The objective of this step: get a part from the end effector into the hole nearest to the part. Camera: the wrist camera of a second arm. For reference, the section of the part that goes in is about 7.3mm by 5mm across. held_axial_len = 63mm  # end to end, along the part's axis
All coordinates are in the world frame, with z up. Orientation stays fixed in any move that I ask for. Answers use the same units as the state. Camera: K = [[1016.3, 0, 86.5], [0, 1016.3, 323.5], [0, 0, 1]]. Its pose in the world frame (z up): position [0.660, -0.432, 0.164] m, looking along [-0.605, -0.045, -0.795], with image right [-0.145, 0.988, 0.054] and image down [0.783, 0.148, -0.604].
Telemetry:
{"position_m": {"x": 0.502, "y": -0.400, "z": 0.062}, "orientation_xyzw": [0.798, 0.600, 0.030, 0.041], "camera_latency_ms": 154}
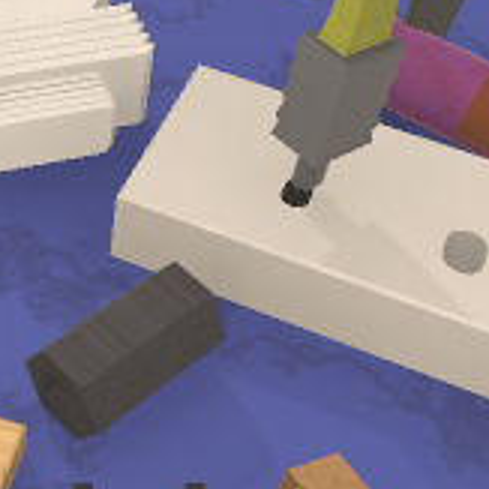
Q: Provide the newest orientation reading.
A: [0.798, 0.600, 0.030, 0.041]
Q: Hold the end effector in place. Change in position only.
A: {"x": 0.000, "y": 0.000, "z": 0.000}
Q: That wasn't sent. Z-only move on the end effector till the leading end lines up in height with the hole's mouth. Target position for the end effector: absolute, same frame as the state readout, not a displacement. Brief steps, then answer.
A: Now at {"x": 0.502, "y": -0.400, "z": 0.062}
Move by {"x": 0.000, "y": 0.000, "z": -0.003}
x: 0.502 + 0.000 = 0.502
y: -0.400 + 0.000 = -0.400
z: 0.062 - 0.003 = 0.059
=> {"x": 0.502, "y": -0.400, "z": 0.059}
